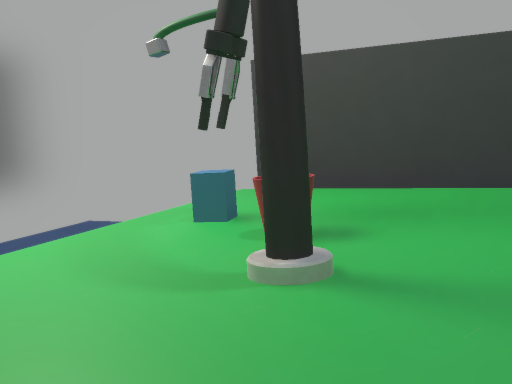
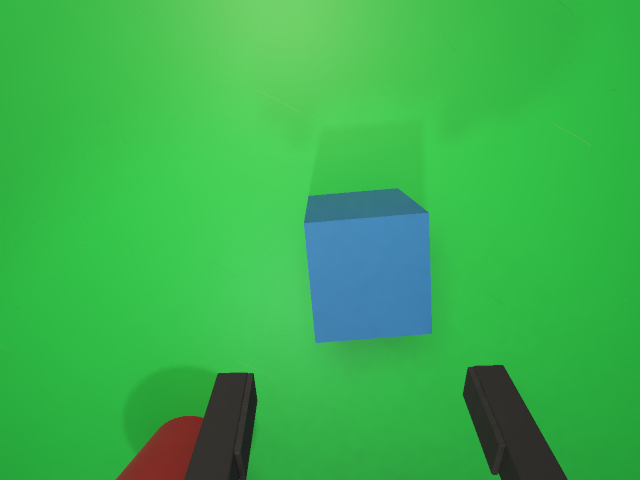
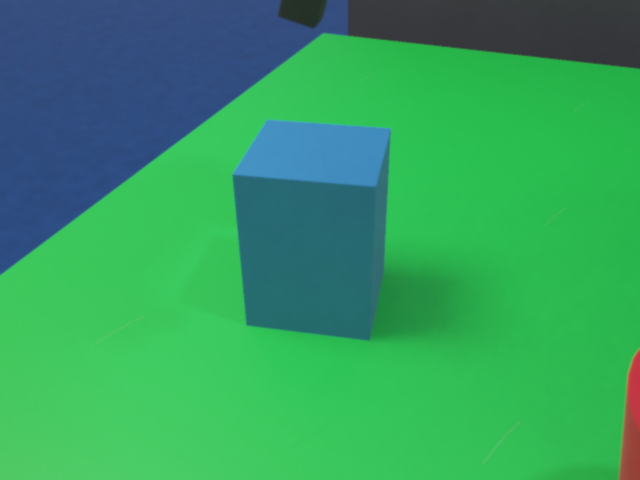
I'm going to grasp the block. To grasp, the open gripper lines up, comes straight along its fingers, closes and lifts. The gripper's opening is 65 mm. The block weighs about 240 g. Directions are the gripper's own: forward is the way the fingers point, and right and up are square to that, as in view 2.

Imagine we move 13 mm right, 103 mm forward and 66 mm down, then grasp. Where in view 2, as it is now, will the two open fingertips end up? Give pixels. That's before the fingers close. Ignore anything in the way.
(310, 328) and (420, 325)

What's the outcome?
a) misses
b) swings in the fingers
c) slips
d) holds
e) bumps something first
a
